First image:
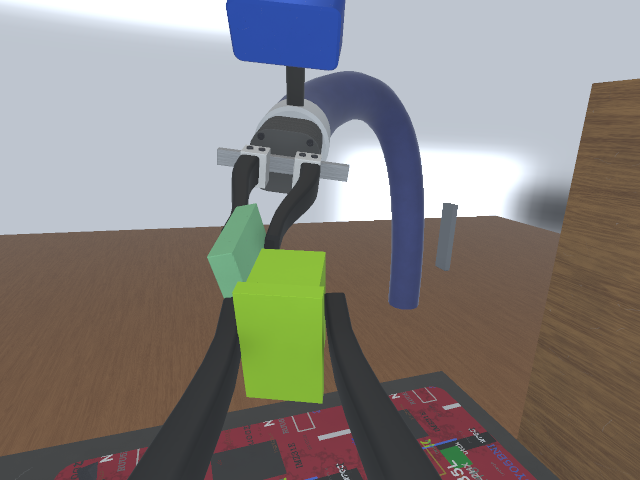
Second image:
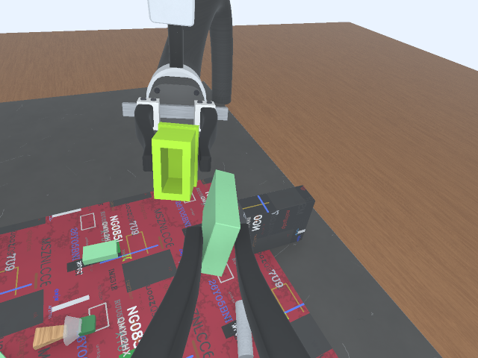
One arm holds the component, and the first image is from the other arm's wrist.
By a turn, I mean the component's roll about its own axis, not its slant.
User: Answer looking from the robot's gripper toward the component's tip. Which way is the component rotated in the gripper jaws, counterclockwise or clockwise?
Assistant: clockwise
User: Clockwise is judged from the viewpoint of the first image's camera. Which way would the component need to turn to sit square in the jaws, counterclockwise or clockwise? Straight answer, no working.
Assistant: clockwise
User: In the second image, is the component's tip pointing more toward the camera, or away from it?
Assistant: away
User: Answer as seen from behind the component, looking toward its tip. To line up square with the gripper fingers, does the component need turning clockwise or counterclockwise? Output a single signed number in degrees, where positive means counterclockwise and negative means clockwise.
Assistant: 19
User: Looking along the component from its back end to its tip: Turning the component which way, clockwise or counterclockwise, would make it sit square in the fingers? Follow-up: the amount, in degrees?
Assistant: counterclockwise, 19 degrees
